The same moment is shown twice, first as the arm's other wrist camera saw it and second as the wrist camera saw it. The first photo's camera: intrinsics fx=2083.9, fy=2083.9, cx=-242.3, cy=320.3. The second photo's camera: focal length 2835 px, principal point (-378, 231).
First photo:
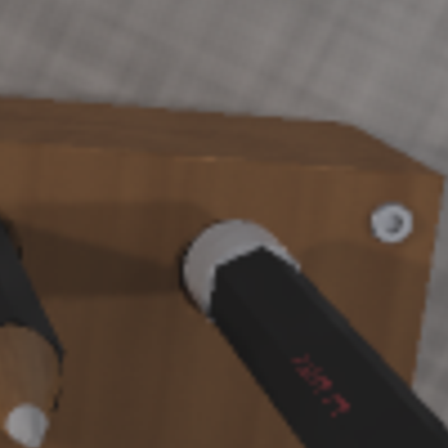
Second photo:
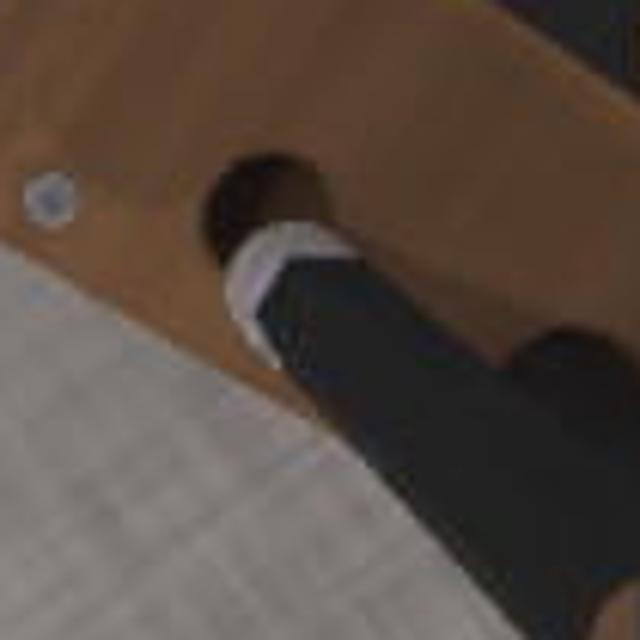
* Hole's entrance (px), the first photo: (229, 274)
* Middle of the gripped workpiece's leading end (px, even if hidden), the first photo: (231, 264)
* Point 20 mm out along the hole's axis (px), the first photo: (267, 316)
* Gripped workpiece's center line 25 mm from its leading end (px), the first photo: (290, 337)
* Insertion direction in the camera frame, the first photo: [0.02, -0.23, 0.97]
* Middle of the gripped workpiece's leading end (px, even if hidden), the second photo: (289, 284)
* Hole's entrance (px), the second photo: (271, 221)
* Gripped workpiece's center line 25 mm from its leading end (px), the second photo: (365, 356)
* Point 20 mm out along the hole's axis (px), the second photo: (326, 292)
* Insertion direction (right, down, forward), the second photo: [0.01, -0.27, 0.96]
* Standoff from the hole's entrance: 0.0076 m
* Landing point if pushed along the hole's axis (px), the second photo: (270, 257)
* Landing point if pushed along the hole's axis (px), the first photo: (217, 250)
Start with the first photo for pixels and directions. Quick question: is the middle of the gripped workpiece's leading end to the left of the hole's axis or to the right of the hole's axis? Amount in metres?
0.0014 m left
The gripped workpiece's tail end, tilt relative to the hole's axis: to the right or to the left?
Right
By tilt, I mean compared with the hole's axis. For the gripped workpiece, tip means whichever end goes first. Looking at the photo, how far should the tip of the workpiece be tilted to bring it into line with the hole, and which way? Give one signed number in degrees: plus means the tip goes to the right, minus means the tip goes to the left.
2°
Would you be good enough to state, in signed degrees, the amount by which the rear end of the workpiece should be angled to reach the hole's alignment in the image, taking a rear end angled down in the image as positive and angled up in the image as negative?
-4°
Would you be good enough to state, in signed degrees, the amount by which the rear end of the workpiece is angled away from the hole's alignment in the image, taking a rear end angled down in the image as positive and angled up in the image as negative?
+4°
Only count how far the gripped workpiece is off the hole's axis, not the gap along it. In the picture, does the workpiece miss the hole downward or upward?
It misses upward in the picture.
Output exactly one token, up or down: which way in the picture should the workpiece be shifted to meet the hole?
down
